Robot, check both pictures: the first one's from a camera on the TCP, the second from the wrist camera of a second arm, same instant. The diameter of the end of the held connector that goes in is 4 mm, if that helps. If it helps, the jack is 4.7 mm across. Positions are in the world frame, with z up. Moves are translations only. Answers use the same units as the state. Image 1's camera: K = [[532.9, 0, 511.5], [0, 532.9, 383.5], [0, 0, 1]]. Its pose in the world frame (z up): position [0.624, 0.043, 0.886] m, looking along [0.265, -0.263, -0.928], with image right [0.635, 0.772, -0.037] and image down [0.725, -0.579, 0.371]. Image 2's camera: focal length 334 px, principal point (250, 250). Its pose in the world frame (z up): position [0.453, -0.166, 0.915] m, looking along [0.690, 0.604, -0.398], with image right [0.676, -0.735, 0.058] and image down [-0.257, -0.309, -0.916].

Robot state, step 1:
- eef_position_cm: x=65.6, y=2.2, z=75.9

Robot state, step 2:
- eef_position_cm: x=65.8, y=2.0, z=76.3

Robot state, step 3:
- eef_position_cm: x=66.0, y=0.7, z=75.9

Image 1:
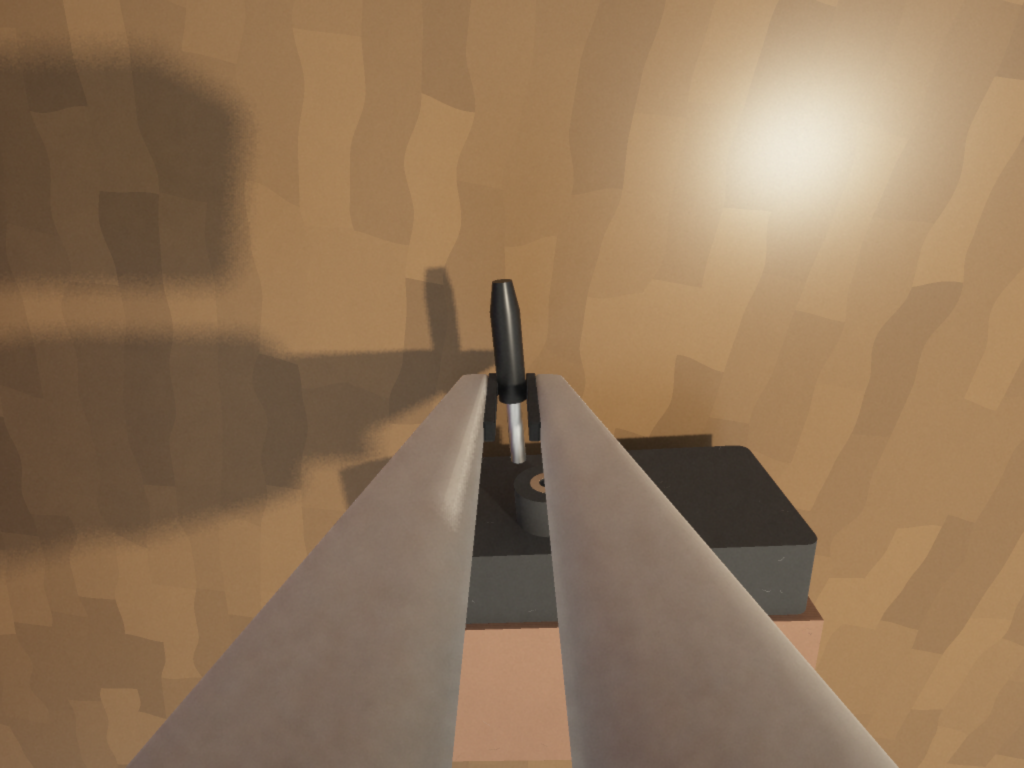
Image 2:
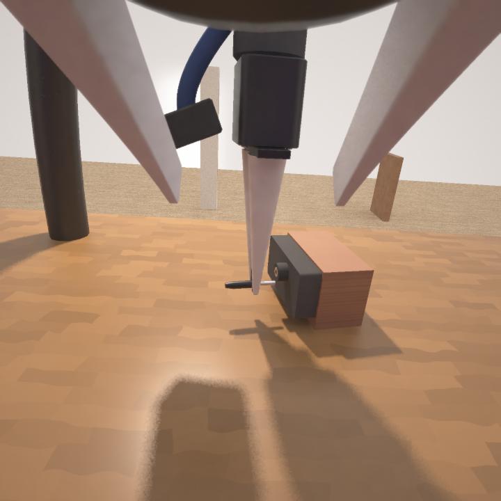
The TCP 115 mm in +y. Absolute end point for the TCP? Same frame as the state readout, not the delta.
x=66.0, y=12.2, z=75.9
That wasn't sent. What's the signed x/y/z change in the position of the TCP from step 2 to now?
x=0.2, y=-1.3, z=-0.4
